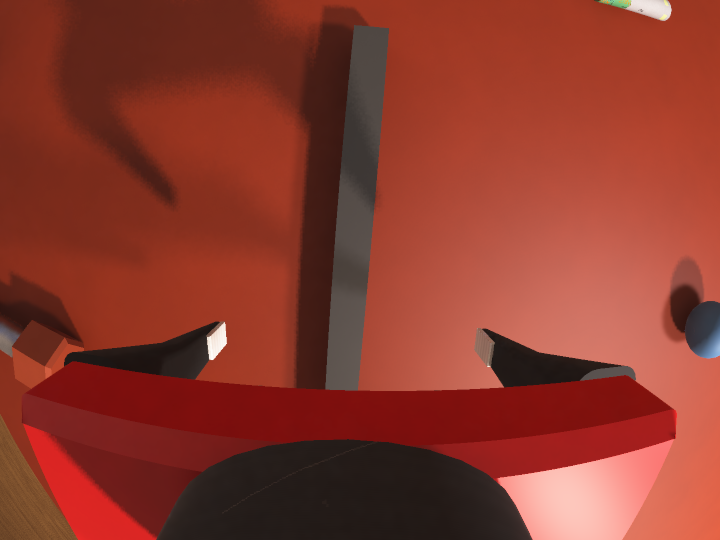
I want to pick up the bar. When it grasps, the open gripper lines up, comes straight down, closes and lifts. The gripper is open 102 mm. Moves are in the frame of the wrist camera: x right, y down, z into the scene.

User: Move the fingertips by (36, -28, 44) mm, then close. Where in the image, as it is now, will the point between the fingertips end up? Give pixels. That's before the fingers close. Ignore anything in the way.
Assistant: (423, 267)

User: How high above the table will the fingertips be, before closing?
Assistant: 8 mm

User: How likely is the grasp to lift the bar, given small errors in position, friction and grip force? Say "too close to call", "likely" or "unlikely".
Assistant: likely

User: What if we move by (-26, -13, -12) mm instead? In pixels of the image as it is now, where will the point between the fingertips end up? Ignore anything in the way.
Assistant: (280, 307)

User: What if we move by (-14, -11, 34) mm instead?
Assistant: (323, 303)

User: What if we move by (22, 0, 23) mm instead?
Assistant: (399, 328)

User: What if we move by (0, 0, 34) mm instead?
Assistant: (352, 325)

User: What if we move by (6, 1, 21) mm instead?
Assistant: (365, 331)

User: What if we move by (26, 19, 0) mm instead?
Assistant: (414, 382)

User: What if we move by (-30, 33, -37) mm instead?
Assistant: (256, 454)
